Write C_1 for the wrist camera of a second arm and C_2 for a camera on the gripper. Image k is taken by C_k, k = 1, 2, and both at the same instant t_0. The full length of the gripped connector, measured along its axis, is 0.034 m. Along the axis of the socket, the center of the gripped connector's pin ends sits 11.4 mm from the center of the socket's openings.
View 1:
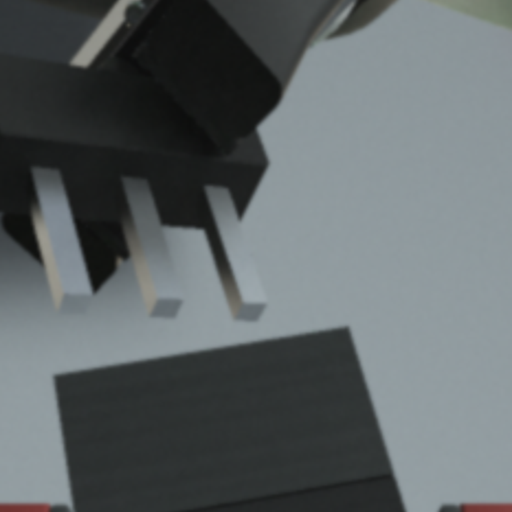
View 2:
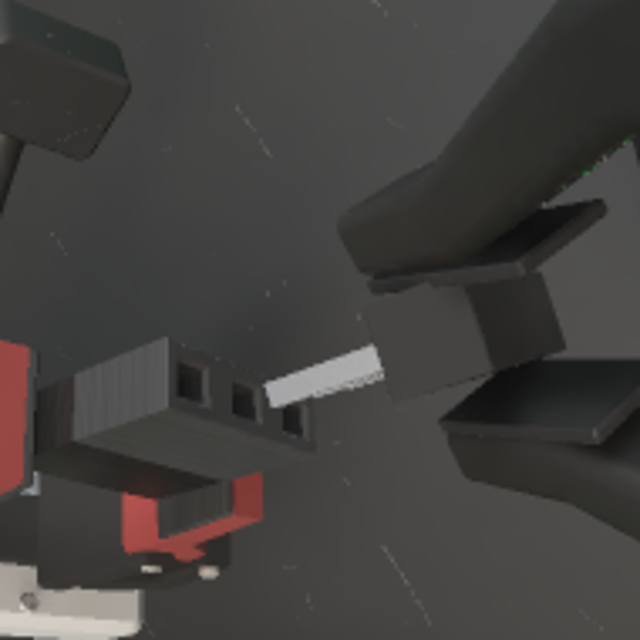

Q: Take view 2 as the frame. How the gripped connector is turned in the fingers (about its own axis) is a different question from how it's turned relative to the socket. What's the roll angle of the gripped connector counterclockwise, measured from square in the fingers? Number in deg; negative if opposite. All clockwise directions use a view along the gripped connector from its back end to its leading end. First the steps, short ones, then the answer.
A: Across its leading end, its midline runs from [311, 374] to [318, 397]
Square in the fingers, that would run from [309, 375] to [320, 395]
So it's rolled about 22° clockwise
Final answer: -22
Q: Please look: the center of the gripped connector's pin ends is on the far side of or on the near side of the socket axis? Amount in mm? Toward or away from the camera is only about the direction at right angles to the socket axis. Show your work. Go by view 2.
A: View 2: leading end at [315, 385], socket at [247, 400]
View 1: leading end at [166, 308], socket at [204, 377]
Let g be the gap along the axis, d the offset away from view 2's camera, and s the offset downward in view 2
s ≈ 1.1 mm
In view 2 it looks 10.5 mm out along the axis: 0.78 g + 0.62 d = 10.5
In view 1 it looks -2.7 mm across the axis (right is positive): -0.86 d - 0.51 s = -2.7
Solving: g = 11.5 mm, d = 2.5 mm
Final answer: far side, 2.5 mm
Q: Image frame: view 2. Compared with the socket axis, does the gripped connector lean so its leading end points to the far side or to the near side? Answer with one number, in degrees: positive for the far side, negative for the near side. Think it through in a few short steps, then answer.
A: If it were straight, the gripped connector would be seen about 56° from end-on
It's seen about 61° from end-on
Its back end leans 61 - 56 = 5° to the far side, so its leading end points to the near side
Final answer: -5
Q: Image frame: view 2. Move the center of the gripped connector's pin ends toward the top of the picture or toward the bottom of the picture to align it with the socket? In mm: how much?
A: up, 1.1 mm
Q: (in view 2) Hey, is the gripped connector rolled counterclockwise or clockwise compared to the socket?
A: counterclockwise
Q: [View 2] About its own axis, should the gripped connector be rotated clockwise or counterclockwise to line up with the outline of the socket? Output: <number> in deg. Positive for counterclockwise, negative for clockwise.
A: -22
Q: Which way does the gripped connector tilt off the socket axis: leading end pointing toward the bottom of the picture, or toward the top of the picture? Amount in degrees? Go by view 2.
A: down, 1°
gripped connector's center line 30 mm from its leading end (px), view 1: [113, 134]
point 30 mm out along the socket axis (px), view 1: [163, 199]
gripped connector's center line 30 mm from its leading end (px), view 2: [492, 324]
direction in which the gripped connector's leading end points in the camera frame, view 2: [-0.87, 0.29, 0.41]
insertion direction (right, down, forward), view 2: [-0.84, 0.26, 0.49]
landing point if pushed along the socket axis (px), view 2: [258, 404]
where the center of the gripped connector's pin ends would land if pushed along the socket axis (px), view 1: [182, 380]
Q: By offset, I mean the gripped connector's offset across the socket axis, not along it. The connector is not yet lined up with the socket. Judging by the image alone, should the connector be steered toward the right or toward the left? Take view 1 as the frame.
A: Toward the right
